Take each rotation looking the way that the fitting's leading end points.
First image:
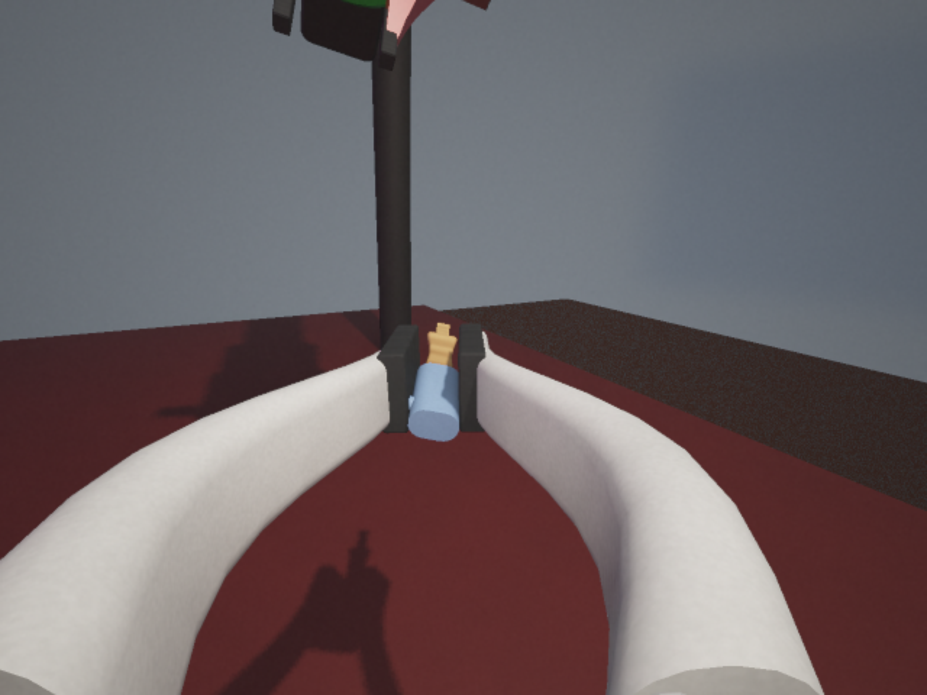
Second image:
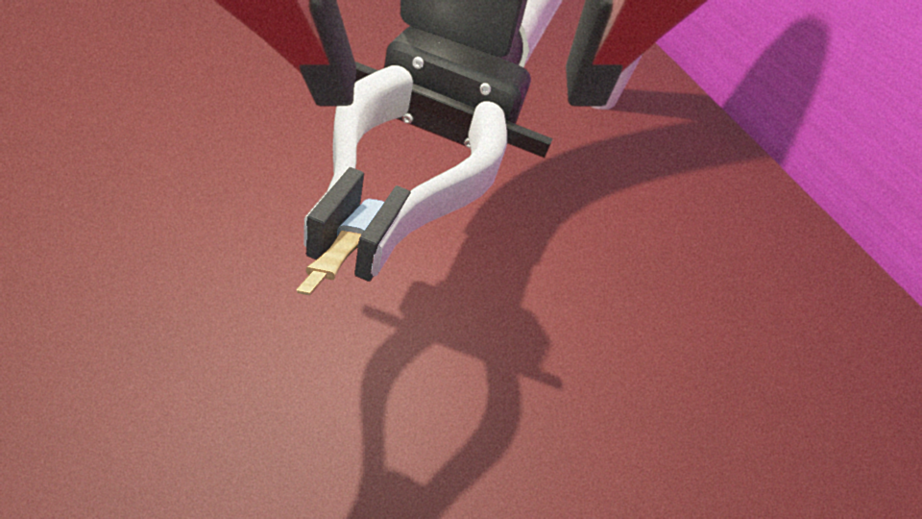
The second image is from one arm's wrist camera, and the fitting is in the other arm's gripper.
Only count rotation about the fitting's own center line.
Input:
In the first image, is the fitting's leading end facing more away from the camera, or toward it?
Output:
away

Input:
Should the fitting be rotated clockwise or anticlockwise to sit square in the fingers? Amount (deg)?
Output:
14° anticlockwise

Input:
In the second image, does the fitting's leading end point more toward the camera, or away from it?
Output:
toward
